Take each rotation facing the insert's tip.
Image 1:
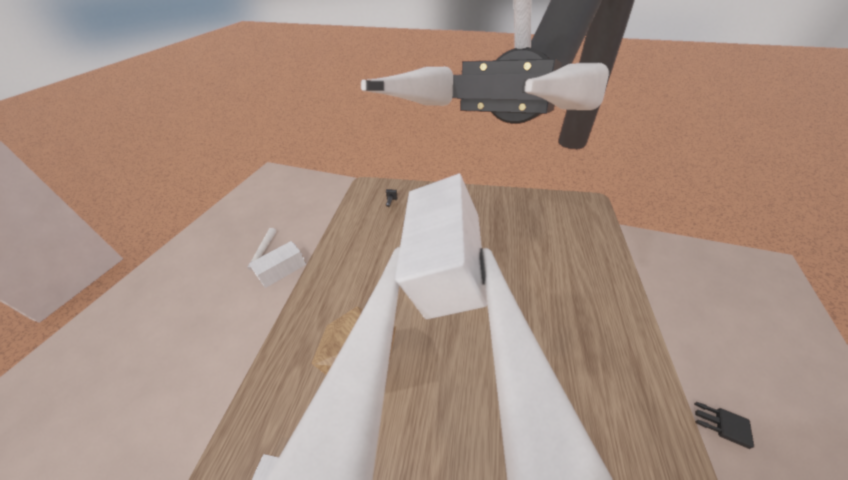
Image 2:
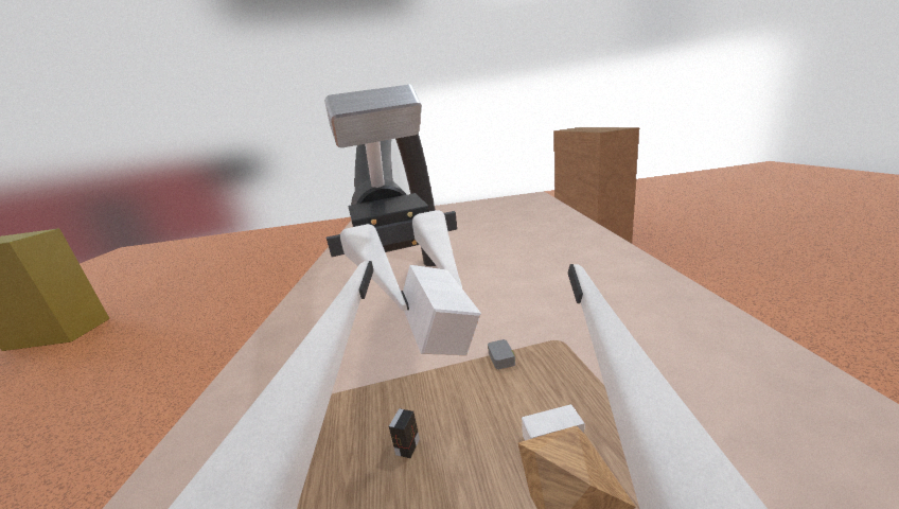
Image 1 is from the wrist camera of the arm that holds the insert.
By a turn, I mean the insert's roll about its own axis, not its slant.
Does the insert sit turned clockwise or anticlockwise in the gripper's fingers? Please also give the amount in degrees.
23° clockwise
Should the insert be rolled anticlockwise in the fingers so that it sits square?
yes
